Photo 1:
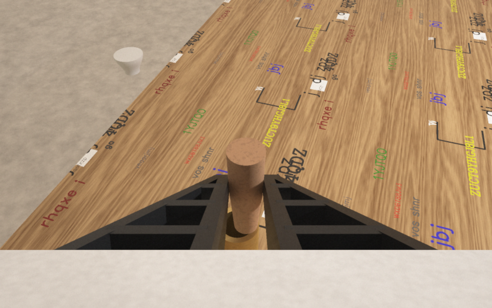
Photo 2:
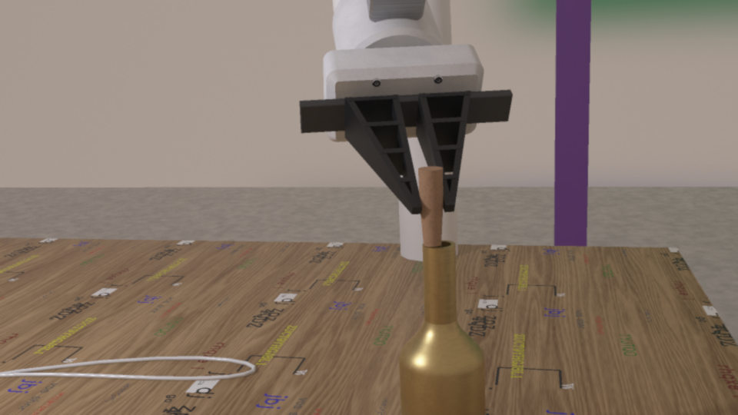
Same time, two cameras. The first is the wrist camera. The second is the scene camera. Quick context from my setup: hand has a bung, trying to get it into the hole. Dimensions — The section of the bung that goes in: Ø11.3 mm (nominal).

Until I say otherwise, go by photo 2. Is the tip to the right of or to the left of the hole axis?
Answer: left
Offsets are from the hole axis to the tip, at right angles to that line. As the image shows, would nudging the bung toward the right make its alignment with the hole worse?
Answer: No
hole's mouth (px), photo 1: [237, 223]
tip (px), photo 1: [246, 223]
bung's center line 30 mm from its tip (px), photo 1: [246, 168]
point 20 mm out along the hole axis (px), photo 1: [236, 189]
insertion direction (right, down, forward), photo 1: [0.00, 0.71, 0.71]
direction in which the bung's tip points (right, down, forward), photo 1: [0.00, 0.71, 0.71]
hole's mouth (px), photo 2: [438, 244]
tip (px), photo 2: [432, 244]
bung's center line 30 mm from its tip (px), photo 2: [430, 184]
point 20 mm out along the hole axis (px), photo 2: [438, 204]
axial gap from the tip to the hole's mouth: 0 mm
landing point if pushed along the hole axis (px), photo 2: [432, 244]
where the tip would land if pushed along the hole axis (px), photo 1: [246, 224]
